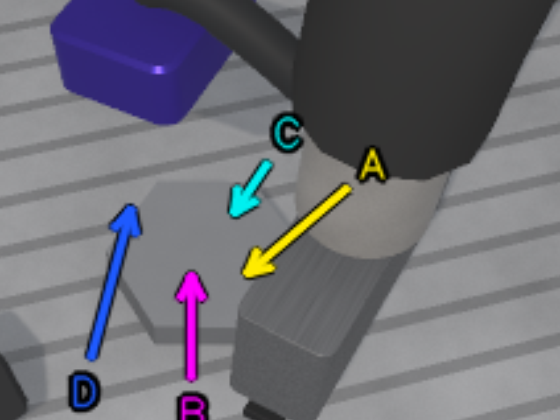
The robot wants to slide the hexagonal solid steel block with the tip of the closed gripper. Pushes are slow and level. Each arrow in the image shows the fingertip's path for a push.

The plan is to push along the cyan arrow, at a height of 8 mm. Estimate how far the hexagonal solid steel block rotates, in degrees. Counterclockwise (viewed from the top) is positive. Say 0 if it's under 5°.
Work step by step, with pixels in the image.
The push goes from (266, 164) to (234, 212).
In the image, it goes mostly down.
The center of mass is at (205, 261).
The push's line passes through the center of mass.
Pushing down, through the center of mass, slides it with almost no turn.
Answer: 0
